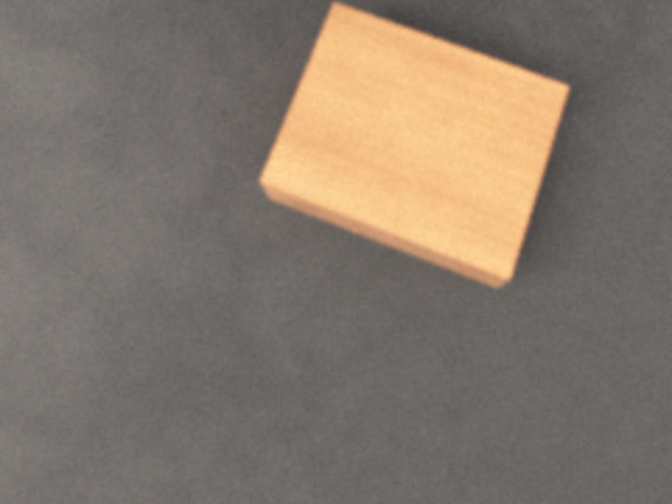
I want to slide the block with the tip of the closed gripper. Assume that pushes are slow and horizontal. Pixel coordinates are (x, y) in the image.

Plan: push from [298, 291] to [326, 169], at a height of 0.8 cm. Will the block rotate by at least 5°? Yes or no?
Yes

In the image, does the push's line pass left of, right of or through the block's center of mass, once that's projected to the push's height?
Left of it

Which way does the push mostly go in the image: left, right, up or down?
up
